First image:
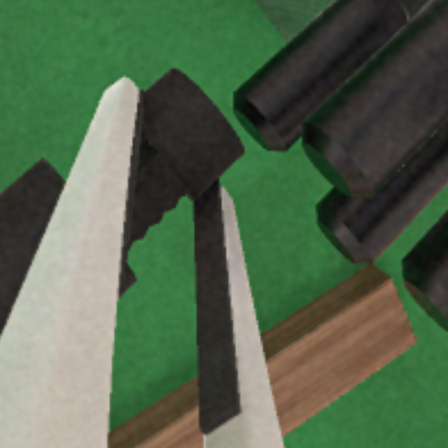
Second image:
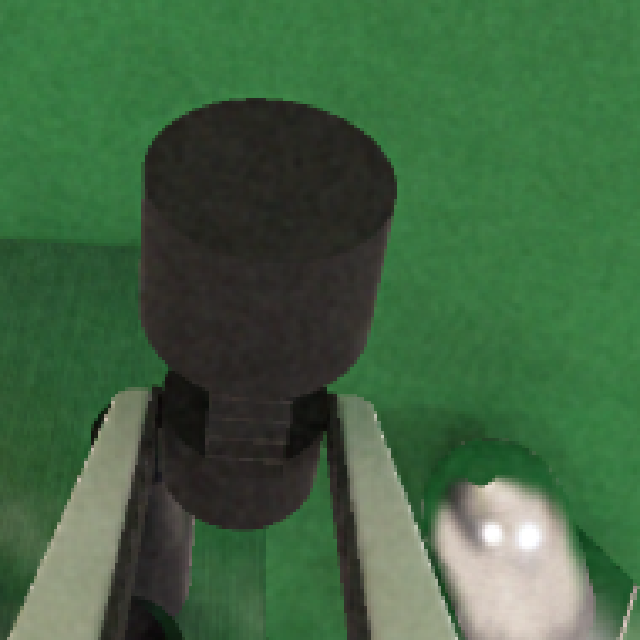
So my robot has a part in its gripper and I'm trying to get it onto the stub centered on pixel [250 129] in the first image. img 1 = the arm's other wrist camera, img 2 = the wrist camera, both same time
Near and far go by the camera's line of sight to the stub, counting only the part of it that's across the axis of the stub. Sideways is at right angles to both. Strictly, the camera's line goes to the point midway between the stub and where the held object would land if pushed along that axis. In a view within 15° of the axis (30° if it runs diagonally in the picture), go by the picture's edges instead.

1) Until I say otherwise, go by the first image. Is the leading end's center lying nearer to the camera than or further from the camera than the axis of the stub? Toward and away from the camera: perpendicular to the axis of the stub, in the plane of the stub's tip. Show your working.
The first image: leading end at [208, 109], stub at [250, 129]
The second image: leading end at [238, 459], stub at [146, 425]
Let g be the gap along the axis, d the offset away from the first image's camera, and s the offset downward in the first image
s ≈ -7.0 mm
In the first image it looks 3.0 mm out along the axis: 0.98 g + 0.17 d = 3.0
In the second image it looks -3.5 mm out along the axis: 0.61 g + 0.75 d - 0.25 s = -3.5
Solving: g = 5.0 mm, d = -11.0 mm
Answer: nearer
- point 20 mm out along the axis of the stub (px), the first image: [162, 212]
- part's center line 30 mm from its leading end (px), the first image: [57, 246]
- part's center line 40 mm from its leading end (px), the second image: [269, 179]
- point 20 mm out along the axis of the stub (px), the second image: [150, 306]
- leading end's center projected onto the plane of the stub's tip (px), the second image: [234, 487]
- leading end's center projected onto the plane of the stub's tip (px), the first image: [231, 88]
